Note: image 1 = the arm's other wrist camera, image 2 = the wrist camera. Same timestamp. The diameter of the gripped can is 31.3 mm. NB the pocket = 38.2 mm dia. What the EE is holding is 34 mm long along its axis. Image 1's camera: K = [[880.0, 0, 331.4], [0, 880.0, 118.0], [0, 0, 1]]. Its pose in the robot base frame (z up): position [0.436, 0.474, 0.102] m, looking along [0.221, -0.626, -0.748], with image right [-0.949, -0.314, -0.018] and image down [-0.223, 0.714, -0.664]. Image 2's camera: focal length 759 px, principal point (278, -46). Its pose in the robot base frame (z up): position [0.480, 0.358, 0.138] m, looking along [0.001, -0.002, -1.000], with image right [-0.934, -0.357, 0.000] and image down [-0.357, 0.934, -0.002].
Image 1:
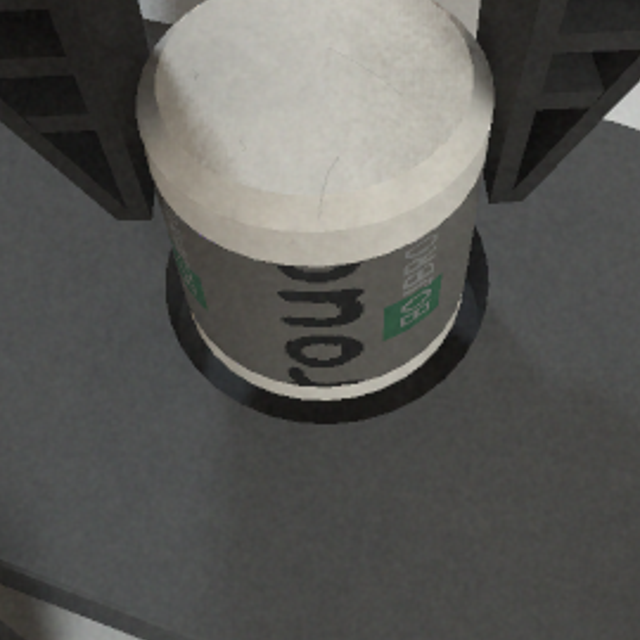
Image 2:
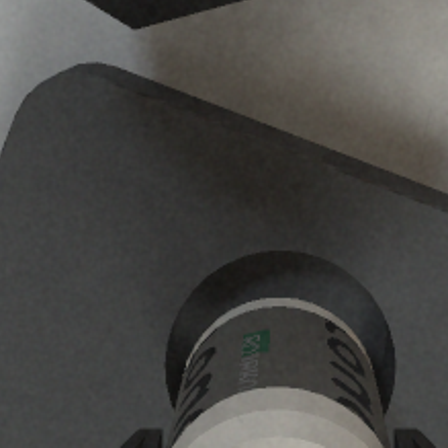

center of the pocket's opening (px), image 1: (326, 267)
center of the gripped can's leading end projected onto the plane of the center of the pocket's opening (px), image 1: (325, 285)
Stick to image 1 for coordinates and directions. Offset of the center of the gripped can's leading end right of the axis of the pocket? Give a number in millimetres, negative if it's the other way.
-0.2
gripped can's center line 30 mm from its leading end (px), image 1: (315, 100)
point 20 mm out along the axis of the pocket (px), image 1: (322, 161)
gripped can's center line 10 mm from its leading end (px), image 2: (278, 426)
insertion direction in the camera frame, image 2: [0.00, 0.00, 1.00]
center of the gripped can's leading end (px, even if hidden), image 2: (279, 388)
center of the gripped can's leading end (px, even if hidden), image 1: (325, 277)
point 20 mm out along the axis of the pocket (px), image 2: (280, 444)
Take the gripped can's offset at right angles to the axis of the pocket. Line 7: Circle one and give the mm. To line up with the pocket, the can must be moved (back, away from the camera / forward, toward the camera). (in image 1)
Back, away from the camera, 2.6 mm
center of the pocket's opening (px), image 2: (280, 366)
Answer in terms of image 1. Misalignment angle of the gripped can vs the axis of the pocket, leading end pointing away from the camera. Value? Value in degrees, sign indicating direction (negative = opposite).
0.0
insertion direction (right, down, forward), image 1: [0.02, 0.66, 0.75]
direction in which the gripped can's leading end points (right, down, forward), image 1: [0.02, 0.66, 0.75]
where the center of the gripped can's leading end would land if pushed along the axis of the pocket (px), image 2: (279, 382)
